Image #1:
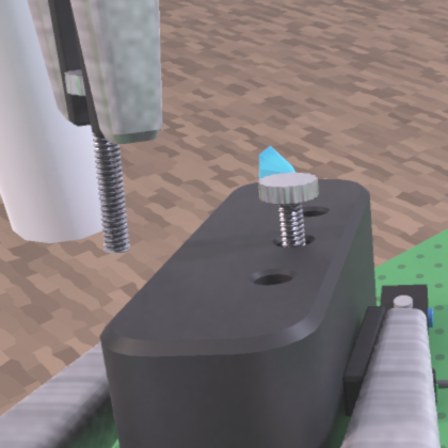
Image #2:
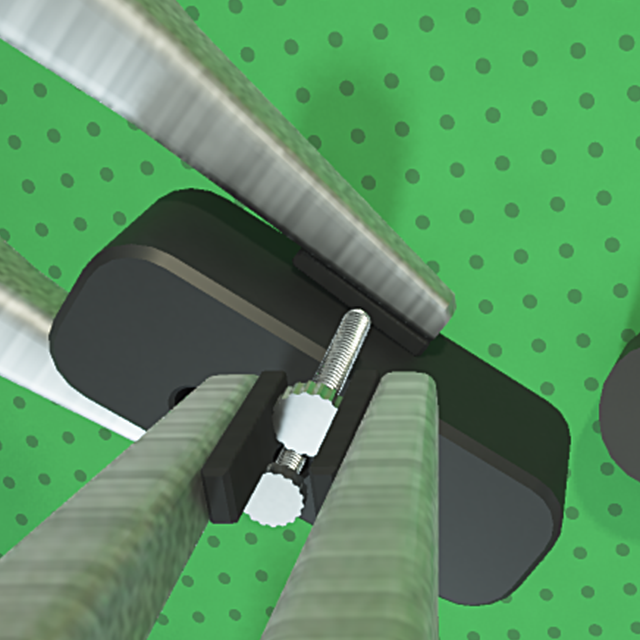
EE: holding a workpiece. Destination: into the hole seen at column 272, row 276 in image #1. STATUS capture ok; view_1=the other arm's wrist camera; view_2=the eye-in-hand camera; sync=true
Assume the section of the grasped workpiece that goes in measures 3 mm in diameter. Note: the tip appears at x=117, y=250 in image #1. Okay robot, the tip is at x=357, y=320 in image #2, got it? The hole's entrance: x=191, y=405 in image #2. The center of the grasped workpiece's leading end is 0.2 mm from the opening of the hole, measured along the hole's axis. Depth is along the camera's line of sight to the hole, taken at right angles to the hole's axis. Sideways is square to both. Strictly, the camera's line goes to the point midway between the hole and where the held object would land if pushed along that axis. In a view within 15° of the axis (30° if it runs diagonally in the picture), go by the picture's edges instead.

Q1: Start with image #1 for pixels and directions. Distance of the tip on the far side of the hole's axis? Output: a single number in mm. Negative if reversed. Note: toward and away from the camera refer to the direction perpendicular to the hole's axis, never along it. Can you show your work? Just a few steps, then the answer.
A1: Image #1: tip at x=117, y=250, hole at x=272, y=276
Image #2: tip at x=357, y=320, hole at x=191, y=405
Let g be the gap along the axis, d the offset away from image #1's camera, and s the offset to the right in image #1
s ≈ -16.6 mm
In image #1 it looks 5.1 mm out along the axis: 0.94 g + 0.34 d + 0.03 s = 5.1
In image #2 it looks 9.3 mm across the axis (right is positive): 0.94 d + 0.34 s = 9.3
Solving: g = 0.2 mm, d = 15.9 mm
Answer: 15.9
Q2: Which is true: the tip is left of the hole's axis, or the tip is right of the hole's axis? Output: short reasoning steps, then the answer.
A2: Tip at x=117, y=250, hole at x=272, y=276
Gap along the axis ≈ 0.2 mm
Pushed straight in, it lands at x=117, y=252
Its miss has a component of 150.2 px left
Scale that way ≈ 9.04 px/mm
Offset = 150.2 / 9.04 = 16.6 mm
Answer: Left
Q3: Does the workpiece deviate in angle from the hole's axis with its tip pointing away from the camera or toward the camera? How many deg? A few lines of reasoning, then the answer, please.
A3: Tip at x=117, y=250
10 mm back along its center line: x=109, y=170
If it were straight, that would be at x=103, y=170
The difference has a component of 0.1 px away from the camera
At about 1.91 px/mm, that's 0.1 / 1.91 = 0.1 mm
Its back end leans asin(0.1 / 10) = 1° that way, so its tip points toward the camera
Answer: Toward, 1 degree
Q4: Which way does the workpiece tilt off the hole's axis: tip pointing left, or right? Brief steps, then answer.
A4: Tip at x=117, y=250
10 mm back along its center line: x=109, y=170
If it were straight, that would be at x=103, y=170
The difference has a component of 5.3 px right
At about 9.22 px/mm, that's 5.3 / 9.22 = 0.6 mm
Its back end leans asin(0.6 / 10) = 3° that way, so its tip points left
Answer: Left
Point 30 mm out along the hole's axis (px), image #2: x=81, y=561
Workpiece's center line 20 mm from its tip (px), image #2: x=311, y=416
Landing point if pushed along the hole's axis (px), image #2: x=358, y=319
